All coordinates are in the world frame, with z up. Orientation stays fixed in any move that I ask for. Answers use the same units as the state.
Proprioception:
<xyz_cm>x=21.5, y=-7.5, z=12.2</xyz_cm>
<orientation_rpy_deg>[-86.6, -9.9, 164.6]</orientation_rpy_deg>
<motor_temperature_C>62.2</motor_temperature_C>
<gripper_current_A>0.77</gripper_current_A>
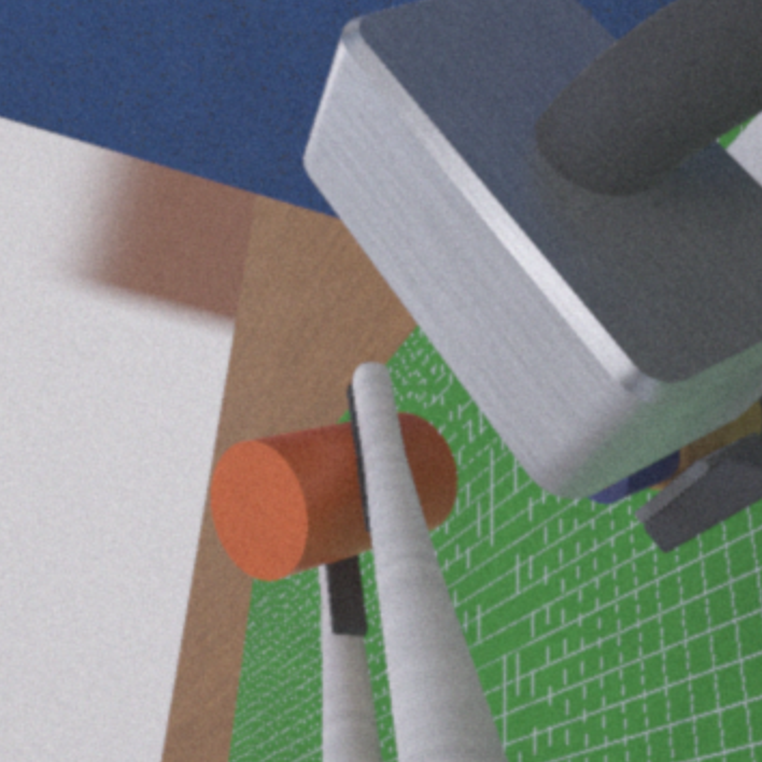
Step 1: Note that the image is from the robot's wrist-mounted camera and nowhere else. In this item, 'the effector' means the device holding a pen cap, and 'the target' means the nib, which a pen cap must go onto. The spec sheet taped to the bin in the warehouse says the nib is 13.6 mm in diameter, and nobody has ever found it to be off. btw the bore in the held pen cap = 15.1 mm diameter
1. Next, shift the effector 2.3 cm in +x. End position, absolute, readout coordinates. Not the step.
x=23.8, y=-7.5, z=12.2
